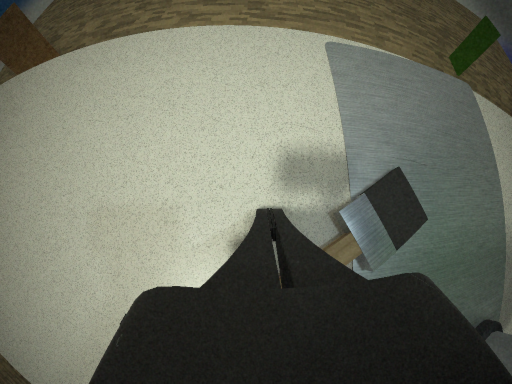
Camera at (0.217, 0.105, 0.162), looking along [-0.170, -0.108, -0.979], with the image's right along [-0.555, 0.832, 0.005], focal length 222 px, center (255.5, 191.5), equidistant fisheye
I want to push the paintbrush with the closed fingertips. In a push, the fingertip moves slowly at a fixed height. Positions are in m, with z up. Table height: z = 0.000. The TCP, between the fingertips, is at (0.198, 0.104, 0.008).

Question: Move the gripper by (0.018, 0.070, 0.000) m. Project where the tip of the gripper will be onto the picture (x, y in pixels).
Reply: (335, 285)

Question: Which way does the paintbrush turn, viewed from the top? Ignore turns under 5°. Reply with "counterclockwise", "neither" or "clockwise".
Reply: counterclockwise
